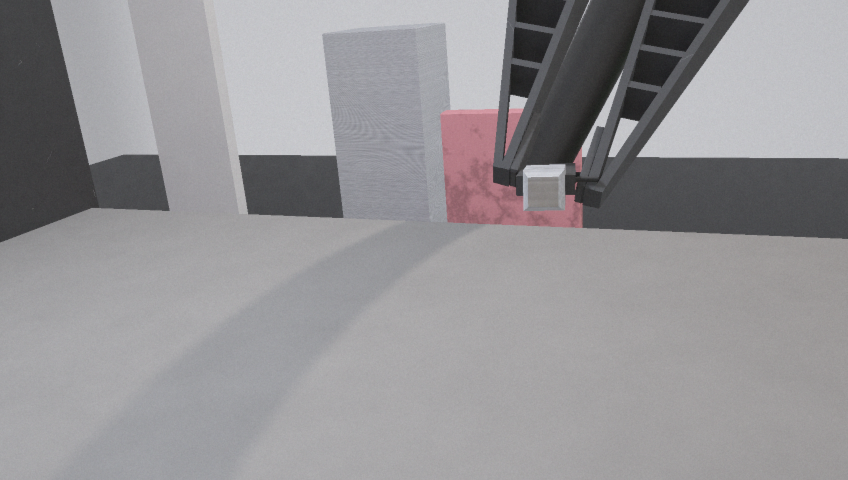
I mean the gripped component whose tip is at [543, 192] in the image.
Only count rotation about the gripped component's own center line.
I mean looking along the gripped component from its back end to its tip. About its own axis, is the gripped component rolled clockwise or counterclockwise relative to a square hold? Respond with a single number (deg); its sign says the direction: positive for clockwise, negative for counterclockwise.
+14
